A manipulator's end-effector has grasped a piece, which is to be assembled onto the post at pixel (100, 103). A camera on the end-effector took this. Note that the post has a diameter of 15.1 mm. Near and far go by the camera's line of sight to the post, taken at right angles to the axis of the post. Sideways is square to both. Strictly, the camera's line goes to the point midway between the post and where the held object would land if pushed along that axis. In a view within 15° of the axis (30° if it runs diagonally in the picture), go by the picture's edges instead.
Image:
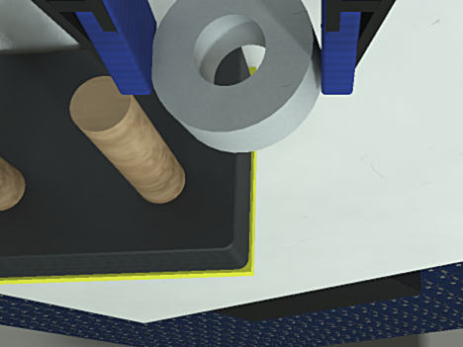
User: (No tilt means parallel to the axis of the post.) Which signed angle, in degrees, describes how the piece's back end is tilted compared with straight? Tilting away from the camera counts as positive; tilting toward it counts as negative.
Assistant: -3°
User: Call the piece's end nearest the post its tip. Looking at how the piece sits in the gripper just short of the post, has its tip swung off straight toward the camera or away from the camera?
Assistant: Its tip has swung 3° away from the camera.
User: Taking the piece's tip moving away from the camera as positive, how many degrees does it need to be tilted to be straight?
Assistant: -3°
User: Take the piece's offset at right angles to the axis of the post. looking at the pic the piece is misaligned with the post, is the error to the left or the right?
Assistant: to the right
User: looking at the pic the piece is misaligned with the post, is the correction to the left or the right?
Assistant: to the left
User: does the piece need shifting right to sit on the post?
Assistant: no
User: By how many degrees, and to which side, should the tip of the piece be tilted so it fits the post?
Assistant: 9° to the left
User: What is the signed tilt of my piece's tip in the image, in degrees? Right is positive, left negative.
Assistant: 9°
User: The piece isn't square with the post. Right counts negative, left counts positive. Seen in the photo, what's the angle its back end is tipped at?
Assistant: 9°
